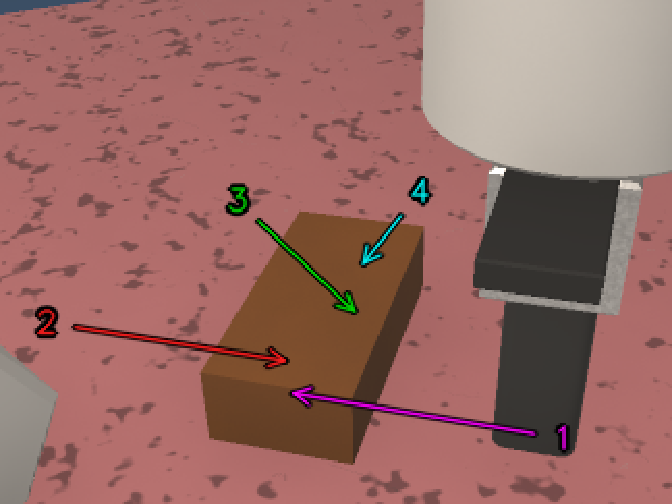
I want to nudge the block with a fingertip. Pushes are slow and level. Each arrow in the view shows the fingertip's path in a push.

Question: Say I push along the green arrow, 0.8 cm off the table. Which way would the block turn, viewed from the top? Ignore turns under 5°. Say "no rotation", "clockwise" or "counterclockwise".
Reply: clockwise
